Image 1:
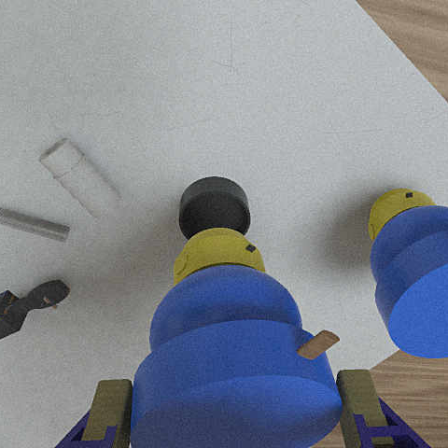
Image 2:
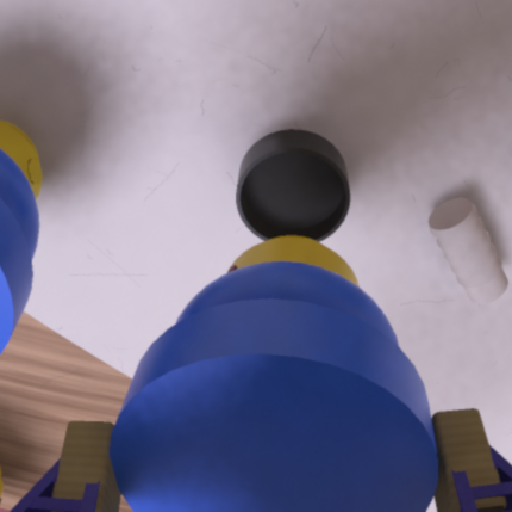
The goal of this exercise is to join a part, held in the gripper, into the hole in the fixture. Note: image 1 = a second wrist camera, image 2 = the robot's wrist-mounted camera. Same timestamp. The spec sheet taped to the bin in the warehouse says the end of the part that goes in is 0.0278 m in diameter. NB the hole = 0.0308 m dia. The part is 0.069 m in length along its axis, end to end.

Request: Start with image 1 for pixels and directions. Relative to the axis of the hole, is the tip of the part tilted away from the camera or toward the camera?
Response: toward

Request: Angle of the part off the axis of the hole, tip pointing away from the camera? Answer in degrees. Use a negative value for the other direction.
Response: -5.2

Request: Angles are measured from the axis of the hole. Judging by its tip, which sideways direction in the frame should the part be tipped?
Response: Right

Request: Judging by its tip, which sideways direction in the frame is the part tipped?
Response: Left

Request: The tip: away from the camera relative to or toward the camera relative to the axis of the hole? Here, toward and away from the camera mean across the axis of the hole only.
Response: toward

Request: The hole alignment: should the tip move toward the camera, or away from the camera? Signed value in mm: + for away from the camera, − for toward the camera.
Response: 6.7
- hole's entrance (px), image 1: (215, 221)
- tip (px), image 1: (216, 252)
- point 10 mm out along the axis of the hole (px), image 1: (215, 234)
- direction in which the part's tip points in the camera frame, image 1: [-0.15, -0.64, 0.75]
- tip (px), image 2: (292, 281)
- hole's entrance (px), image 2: (293, 199)
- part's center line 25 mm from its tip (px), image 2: (286, 338)
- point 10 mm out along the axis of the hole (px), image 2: (293, 217)
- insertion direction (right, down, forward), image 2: [-0.01, -0.46, 0.89]
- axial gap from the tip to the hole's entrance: 30.2 mm
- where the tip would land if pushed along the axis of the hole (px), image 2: (292, 219)
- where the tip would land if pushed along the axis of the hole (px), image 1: (214, 209)

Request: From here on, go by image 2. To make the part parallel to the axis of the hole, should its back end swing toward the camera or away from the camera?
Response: away

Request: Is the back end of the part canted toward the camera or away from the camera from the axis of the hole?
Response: toward
